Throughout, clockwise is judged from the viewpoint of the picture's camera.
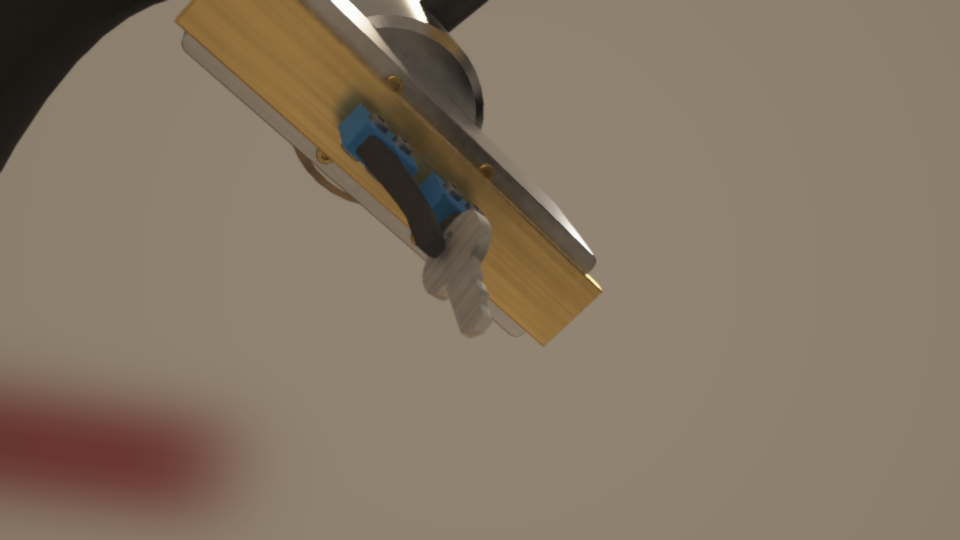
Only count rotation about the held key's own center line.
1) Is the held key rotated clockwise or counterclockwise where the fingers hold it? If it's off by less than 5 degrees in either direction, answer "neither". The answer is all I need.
Counterclockwise

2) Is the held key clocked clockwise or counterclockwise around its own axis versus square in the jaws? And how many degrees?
Counterclockwise, 9 degrees
